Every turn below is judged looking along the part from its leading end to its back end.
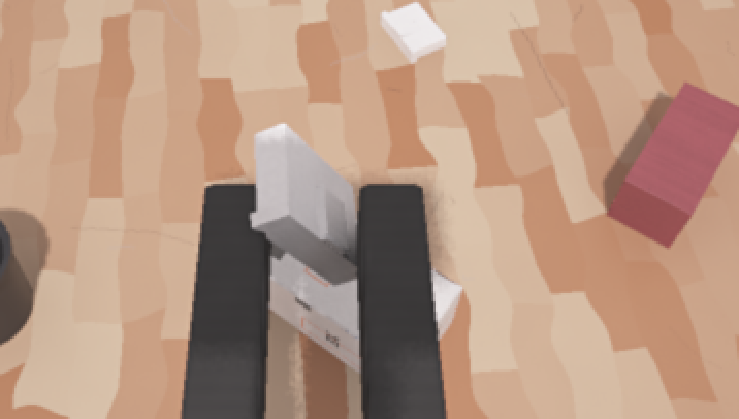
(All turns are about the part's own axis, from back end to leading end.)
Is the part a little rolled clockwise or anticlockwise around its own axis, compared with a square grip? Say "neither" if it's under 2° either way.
Clockwise
